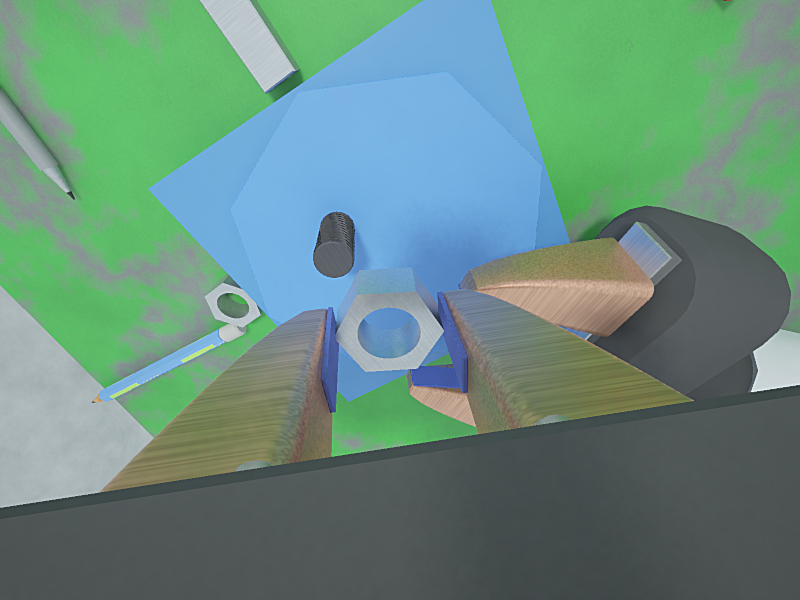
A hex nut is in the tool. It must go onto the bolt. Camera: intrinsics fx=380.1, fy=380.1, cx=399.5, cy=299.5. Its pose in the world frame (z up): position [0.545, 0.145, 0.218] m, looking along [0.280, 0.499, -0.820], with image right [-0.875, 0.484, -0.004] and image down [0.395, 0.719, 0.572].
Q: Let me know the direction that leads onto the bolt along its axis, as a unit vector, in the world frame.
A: [0.11, 0.00, -0.99]

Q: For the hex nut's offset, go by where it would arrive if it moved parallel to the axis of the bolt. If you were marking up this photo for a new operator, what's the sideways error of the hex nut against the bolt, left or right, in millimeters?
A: Right, 18.2 mm

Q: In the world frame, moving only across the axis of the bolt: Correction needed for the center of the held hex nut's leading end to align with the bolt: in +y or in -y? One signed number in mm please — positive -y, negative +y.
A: 6.9

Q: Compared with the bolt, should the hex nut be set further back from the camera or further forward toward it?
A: Further back

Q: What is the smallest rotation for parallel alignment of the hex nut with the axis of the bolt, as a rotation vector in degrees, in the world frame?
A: [-1, -2, 0]

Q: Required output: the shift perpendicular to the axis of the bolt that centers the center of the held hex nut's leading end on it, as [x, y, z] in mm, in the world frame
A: [17.1, -6.9, 1.9]

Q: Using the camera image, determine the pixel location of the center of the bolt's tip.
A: [333, 260]

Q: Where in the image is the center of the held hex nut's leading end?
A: [387, 306]

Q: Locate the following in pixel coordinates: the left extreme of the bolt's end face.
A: [314, 260]

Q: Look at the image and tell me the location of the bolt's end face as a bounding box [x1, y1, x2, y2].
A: [314, 243, 352, 277]

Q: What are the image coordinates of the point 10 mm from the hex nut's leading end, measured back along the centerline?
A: [388, 326]

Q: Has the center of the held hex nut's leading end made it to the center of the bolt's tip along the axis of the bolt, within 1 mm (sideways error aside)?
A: no

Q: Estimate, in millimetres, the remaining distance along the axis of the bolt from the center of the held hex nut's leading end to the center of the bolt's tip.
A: 37.8 mm

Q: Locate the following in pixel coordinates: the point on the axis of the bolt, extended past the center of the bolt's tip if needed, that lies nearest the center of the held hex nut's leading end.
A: [326, 316]

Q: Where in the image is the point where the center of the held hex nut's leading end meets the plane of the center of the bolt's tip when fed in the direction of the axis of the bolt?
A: [381, 253]

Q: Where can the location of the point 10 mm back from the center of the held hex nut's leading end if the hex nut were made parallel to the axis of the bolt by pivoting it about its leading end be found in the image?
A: [390, 326]

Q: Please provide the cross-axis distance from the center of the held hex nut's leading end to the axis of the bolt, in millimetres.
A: 18.5
